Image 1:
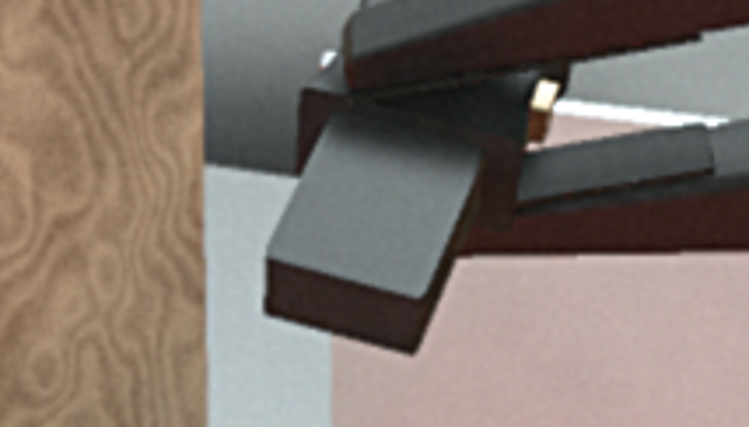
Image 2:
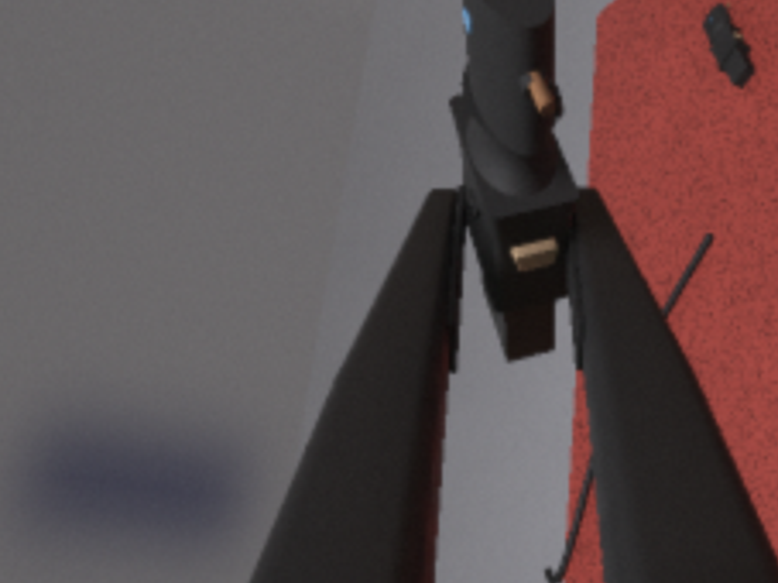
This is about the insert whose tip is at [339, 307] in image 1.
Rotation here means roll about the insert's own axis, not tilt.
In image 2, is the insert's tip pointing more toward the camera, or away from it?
away
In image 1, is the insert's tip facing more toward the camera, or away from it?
toward
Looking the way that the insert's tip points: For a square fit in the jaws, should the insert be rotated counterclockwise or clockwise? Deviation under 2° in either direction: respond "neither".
clockwise
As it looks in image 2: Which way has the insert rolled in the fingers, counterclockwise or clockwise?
counterclockwise
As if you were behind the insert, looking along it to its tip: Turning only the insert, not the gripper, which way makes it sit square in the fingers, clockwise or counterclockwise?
clockwise
